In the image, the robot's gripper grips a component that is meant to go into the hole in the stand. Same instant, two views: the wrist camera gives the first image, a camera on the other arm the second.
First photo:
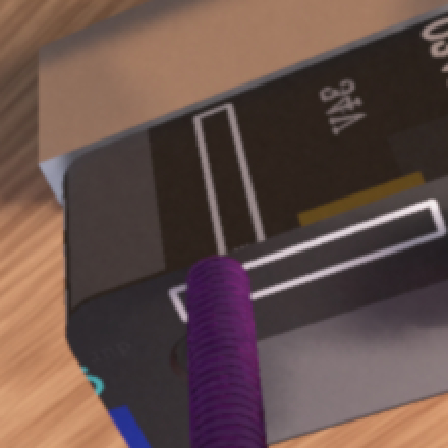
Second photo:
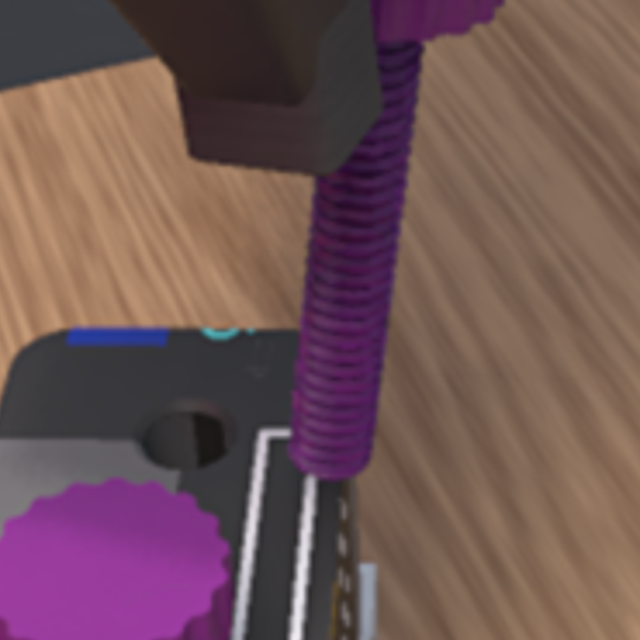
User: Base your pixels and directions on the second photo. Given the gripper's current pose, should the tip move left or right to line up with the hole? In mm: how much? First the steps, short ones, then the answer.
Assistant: Tip at (330, 454), hole at (185, 434)
Gap along the axis ≈ 3.2 mm
Pushed straight in, it lands at (331, 480)
Its miss has a component of 141.5 px right
Scale that way ≈ 10.49 px/mm
Offset = 141.5 / 10.49 = 13.5 mm
Answer: Left, 13.5 mm
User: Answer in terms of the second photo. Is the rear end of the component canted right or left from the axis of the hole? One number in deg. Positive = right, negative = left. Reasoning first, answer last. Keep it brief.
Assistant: Tip at (330, 454)
30 mm back along its center line: (360, 183)
If it were straight, that would be at (317, 189)
The difference has a component of 43.0 px right
At about 11.99 px/mm, that's 43.0 / 11.99 = 3.6 mm
Its rear end leans asin(3.6 / 30) = 7° that way, so its tip points left
Answer: 7
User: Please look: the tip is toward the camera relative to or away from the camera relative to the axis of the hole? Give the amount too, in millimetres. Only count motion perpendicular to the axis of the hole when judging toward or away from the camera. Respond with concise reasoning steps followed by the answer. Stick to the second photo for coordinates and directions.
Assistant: The second photo: tip at (330, 454), hole at (185, 434)
The first photo: tip at (217, 280), hole at (208, 357)
Let g be the gap along the axis, d the offset away from the second photo's camera, and s the offset to the right in the second photo
s ≈ 13.5 mm
In the second photo it looks -3.4 mm out along the axis: 0.75 g + 0.66 d - 0.03 s = -3.4
In the first photo it looks 2.5 mm across the axis (right is positive): -0.93 d - 0.38 s = 2.5
Solving: g = 3.2 mm, d = -8.2 mm
Answer: Toward, 8.2 mm
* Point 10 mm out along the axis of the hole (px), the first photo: (217, 410)
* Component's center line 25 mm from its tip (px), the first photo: (226, 409)
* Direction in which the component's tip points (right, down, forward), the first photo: [0.13, -0.53, 0.84]
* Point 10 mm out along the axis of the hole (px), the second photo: (176, 354)
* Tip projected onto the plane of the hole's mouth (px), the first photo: (214, 264)
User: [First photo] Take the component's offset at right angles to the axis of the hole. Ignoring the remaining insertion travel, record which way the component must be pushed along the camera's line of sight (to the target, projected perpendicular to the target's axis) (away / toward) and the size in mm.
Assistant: Away, 15.6 mm
